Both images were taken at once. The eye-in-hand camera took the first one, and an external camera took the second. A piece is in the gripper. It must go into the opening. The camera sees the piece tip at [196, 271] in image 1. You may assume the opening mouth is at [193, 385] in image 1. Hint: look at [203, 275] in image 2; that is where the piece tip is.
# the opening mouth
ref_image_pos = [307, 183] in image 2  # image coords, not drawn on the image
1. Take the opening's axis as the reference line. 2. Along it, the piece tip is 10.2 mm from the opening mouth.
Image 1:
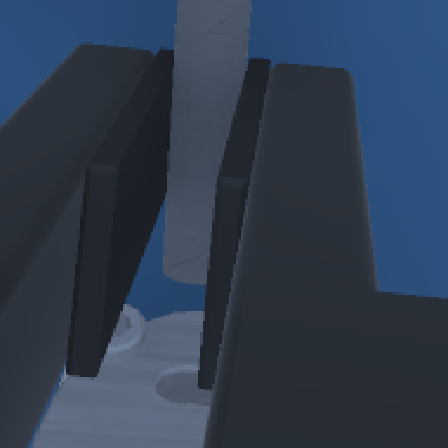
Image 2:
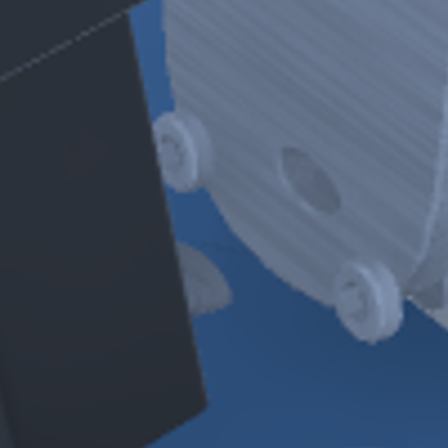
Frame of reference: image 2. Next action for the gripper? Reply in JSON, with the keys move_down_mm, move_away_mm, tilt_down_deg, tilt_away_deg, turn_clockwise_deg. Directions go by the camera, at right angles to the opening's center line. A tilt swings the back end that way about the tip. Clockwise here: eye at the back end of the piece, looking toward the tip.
{"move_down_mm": -4.4, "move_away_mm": -2.3, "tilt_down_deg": 0, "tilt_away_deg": 0, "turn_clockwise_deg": -1}
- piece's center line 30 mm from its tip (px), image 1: [212, 28]
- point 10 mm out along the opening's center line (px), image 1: [198, 309]
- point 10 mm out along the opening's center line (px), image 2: [203, 215]
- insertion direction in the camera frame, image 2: [0.78, -0.29, 0.55]
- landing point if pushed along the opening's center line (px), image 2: [309, 241]
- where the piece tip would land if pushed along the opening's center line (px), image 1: [191, 346]
